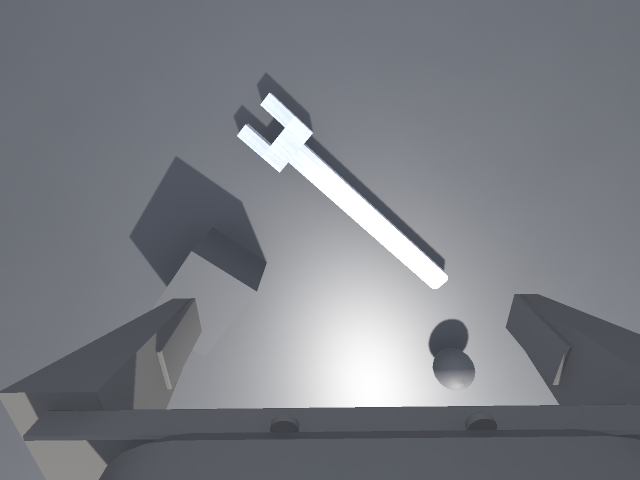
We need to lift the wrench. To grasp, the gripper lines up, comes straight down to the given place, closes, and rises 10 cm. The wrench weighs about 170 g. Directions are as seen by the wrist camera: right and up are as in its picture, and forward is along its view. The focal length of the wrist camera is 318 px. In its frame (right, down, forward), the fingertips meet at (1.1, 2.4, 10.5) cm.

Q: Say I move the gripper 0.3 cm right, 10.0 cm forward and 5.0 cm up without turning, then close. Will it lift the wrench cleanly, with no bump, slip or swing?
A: Yes.
